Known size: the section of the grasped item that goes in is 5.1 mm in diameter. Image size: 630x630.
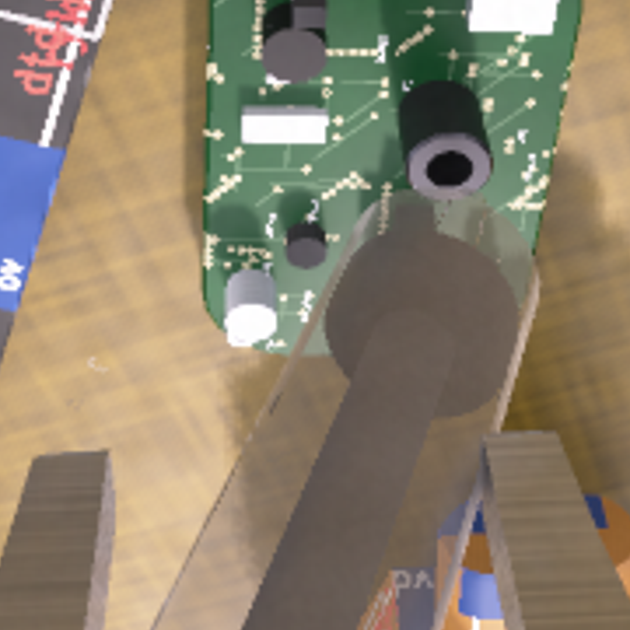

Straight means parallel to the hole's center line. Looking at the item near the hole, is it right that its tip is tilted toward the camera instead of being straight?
No

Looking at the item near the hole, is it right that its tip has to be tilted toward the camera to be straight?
Yes

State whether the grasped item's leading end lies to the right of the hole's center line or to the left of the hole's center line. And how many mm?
right, 1.4 mm

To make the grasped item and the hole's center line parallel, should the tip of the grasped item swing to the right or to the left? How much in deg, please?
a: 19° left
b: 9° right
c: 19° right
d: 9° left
a

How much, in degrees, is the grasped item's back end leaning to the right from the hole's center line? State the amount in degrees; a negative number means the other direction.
-19

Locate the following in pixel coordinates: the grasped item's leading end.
[469, 203]

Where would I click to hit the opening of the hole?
[449, 169]

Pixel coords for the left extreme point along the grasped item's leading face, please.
[451, 203]

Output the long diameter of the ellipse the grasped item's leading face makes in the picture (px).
38 px

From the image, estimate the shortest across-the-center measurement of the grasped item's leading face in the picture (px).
30 px

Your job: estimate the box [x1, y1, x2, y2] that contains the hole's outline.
[425, 151, 473, 187]

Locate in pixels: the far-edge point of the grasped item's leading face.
[471, 219]

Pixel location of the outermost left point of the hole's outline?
[426, 173]

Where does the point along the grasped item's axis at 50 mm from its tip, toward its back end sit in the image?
[329, 556]

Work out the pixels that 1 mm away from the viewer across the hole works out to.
6.8

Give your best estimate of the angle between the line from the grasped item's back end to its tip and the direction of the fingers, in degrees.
21°

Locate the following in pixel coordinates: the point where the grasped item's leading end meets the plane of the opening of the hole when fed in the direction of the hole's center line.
[462, 169]

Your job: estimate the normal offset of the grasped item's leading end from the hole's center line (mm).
1.4 mm
